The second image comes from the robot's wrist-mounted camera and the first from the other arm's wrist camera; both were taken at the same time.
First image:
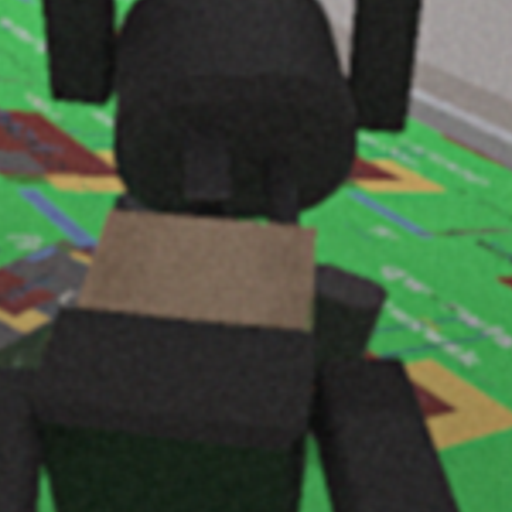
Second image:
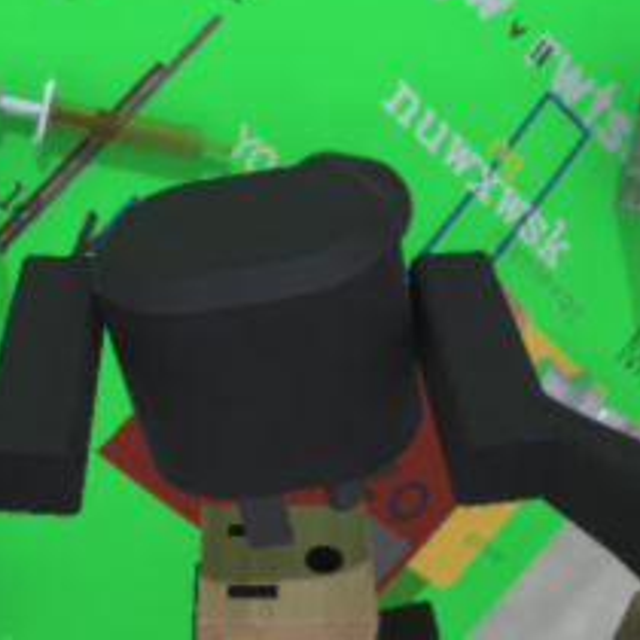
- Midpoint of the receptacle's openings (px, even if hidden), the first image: (213, 282)
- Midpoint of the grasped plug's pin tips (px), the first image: (243, 233)
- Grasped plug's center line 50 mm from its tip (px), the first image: (225, 46)
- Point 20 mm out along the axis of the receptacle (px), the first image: (234, 184)
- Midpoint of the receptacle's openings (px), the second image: (285, 560)
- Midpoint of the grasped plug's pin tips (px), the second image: (305, 508)
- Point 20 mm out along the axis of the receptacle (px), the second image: (290, 479)
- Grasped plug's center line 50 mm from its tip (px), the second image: (243, 240)
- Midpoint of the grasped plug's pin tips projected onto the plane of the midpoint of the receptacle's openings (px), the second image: (301, 552)
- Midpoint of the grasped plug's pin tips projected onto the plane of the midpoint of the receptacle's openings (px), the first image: (232, 291)
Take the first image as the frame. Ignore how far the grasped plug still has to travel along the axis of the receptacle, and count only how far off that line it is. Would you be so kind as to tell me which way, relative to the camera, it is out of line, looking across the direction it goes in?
Away from the camera
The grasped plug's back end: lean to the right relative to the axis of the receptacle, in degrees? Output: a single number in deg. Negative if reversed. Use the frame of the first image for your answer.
-11
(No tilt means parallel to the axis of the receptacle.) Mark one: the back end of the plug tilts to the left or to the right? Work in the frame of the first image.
left
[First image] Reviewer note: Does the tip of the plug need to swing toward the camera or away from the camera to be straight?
The tip needs to swing 4° away from the camera.
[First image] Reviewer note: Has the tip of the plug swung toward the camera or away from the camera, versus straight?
The tip has swung 4° toward the camera.
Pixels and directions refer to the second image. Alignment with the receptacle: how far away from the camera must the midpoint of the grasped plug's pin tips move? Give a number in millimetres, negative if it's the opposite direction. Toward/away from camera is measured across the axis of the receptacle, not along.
-1.7
